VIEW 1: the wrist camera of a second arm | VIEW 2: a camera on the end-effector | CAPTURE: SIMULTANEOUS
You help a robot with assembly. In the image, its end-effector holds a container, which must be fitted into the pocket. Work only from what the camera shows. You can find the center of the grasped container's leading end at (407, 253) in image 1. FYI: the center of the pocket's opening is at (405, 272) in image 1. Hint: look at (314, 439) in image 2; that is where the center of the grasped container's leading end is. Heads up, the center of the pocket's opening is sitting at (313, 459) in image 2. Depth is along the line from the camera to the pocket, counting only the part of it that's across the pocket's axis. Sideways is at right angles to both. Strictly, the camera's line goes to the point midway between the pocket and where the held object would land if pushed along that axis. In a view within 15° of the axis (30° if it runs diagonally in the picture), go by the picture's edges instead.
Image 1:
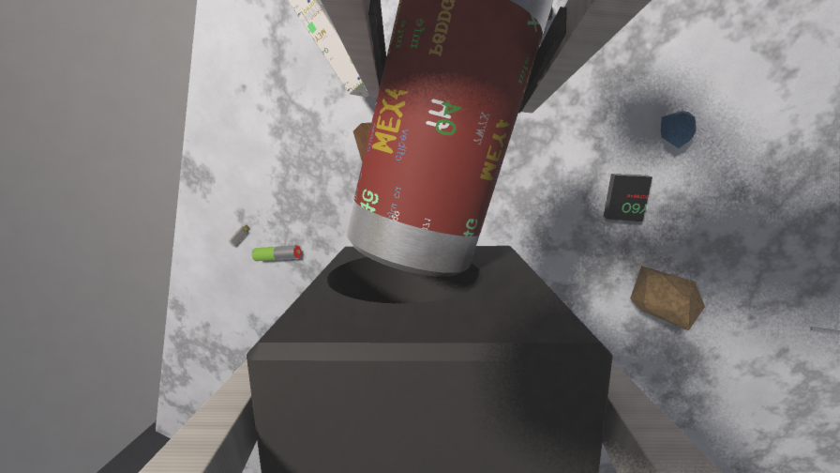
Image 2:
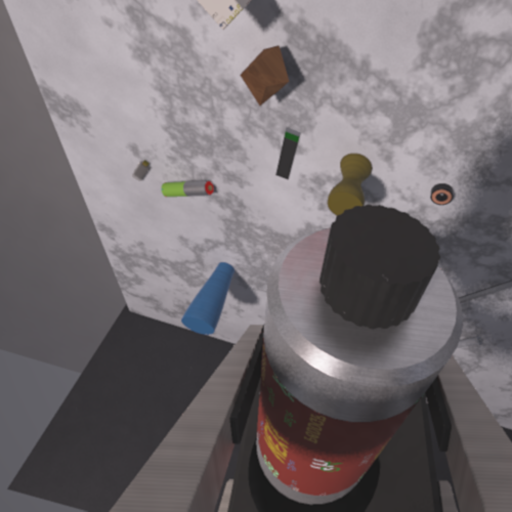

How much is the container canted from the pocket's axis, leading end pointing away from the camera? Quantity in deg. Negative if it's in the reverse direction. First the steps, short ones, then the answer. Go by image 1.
If it were straight, the container would be seen about 75° from end-on
It's seen about 74° from end-on
Its back end leans 75 - 74 = 1° towards the camera, so its leading end points away from the camera
=> +1
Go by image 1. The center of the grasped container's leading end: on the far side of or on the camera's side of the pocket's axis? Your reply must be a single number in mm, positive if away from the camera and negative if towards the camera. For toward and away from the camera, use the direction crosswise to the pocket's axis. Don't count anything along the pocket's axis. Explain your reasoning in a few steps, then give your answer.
Image 1: leading end at (407, 253), pocket at (405, 272)
Image 2: leading end at (314, 439), pocket at (313, 459)
Let g be the gap along the axis, d the offset away from image 1's camera, and s the offset to the right in image 1
s ≈ 0.7 mm
In image 1 it looks 5.9 mm out along the axis: 0.95 g + 0.32 d = 5.9
In image 2 it looks 5.2 mm out along the axis: 0.33 g + 0.85 d - 0.4 s = 5.2
Solving: g = 4.6 mm, d = 4.6 mm
=> +4.6
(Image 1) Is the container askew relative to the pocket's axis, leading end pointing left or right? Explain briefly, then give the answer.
Leading end at (407, 253)
50 mm back along its center line: (454, 80)
If it were straight, that would be at (404, 74)
The difference has a component of 49.6 px right
At about 3.69 px/mm, that's 49.6 / 3.69 = 13.4 mm
Its back end leans asin(13.4 / 50) = 16° that way, so its leading end points left
=> left
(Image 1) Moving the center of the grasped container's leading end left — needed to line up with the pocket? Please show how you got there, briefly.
Leading end at (407, 253), pocket at (405, 272)
Gap along the axis ≈ 4.6 mm
Pushed straight in, it lands at (407, 268)
Its miss has a component of 2.4 px right
Scale that way ≈ 3.37 px/mm
Offset = 2.4 / 3.37 = 0.7 mm
=> yes
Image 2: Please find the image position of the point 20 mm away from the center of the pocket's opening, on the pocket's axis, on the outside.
(304, 437)
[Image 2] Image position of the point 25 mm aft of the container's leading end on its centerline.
(325, 409)
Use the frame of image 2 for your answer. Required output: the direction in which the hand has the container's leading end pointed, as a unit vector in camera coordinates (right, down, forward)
[-0.17, 0.69, 0.70]
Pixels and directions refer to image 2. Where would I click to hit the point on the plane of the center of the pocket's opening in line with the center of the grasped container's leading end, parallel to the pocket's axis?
(316, 444)
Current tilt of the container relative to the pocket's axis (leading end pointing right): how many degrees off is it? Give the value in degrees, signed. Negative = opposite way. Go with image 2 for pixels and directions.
-14
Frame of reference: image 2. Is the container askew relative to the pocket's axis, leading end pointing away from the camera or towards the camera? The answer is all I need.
away
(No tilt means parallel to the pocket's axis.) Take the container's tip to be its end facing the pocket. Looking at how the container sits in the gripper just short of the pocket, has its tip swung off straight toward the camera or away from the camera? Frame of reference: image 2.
Its tip has swung 7° away from the camera.
